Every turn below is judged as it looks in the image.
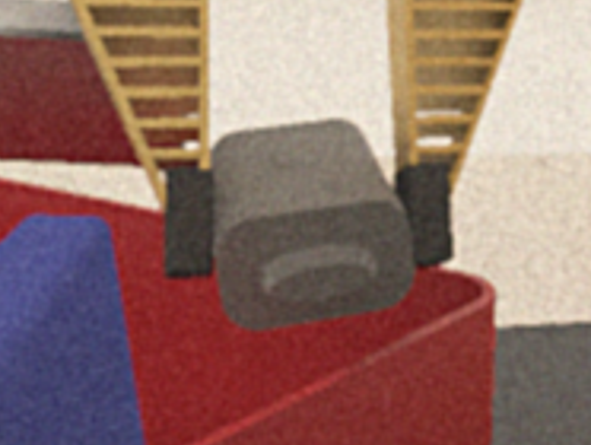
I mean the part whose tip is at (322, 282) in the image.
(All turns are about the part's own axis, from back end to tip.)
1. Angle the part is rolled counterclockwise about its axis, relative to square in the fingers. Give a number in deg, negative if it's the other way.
7
